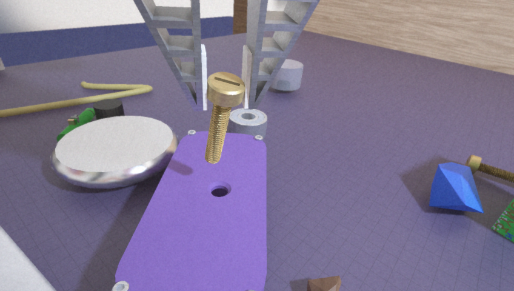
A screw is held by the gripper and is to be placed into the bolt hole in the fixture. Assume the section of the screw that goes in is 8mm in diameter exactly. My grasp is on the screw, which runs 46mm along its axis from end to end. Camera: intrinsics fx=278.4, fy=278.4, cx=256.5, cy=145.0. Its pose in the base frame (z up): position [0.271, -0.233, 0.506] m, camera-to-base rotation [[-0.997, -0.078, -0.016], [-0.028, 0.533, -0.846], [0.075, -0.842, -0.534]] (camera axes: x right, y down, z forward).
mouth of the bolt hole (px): (219, 188)
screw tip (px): (212, 158)
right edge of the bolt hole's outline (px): (228, 188)
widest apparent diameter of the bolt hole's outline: 17 px
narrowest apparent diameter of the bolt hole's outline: 11 px
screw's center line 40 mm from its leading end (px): (224, 93)
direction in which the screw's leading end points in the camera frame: [-0.24, 0.69, 0.68]
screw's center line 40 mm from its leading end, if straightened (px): (211, 82)
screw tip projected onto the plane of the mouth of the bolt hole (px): (212, 186)
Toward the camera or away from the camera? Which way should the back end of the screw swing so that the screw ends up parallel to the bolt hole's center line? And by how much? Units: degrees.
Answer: away, 13 degrees
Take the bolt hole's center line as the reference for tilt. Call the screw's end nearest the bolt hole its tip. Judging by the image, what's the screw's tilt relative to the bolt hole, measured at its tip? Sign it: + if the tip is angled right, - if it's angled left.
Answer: -8°
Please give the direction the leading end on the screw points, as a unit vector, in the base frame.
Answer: [0.17, -0.20, -0.96]
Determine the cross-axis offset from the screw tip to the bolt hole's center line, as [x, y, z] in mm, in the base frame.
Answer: [-4.0, 1.7, 0.0]
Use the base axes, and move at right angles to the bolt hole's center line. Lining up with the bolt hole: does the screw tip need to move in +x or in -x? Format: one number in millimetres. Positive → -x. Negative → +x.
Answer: 4.0
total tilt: 15 degrees
